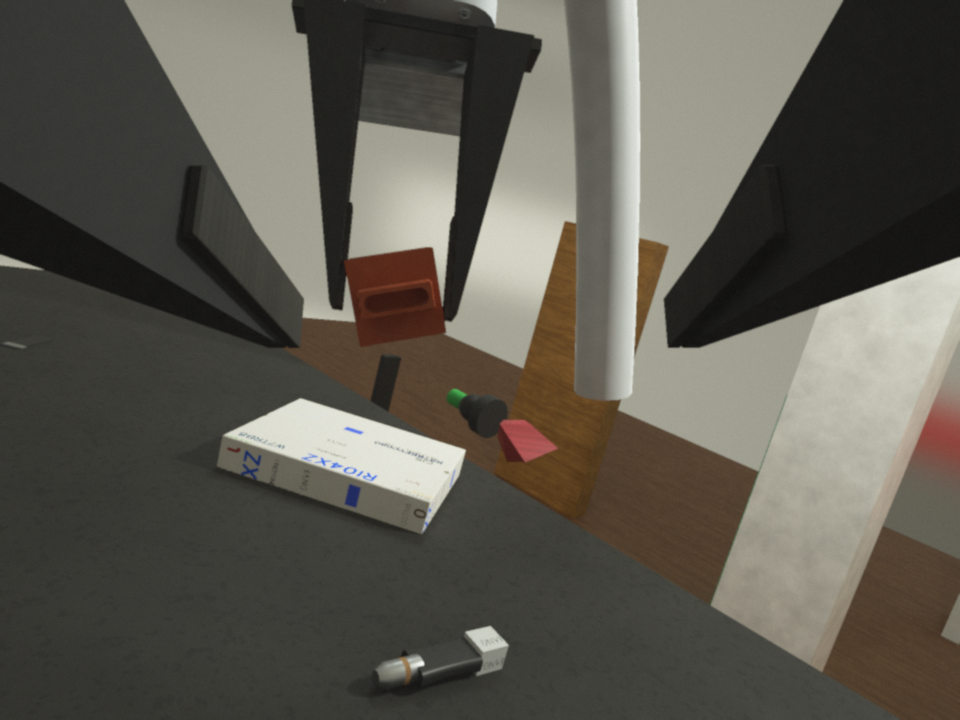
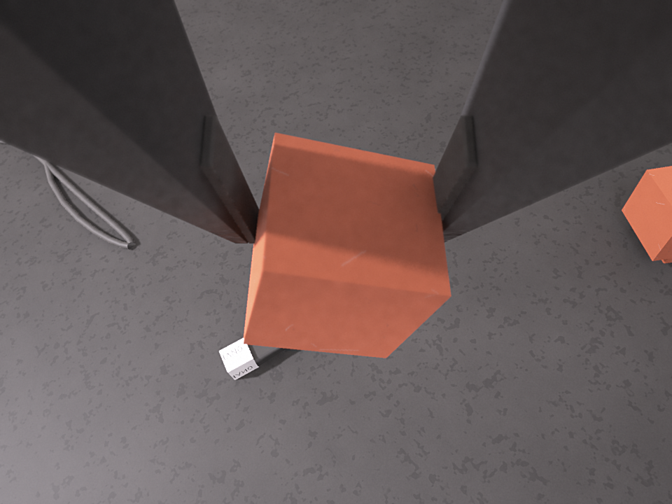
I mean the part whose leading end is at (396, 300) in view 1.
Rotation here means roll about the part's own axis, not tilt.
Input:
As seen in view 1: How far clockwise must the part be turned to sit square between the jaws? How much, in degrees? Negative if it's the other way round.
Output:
15
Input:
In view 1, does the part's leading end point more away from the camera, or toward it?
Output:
Toward
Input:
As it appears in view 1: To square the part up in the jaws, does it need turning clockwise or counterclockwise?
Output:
Clockwise
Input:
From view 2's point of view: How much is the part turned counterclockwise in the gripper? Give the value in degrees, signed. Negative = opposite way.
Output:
-15
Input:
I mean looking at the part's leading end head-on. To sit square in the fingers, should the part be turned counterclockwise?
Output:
No
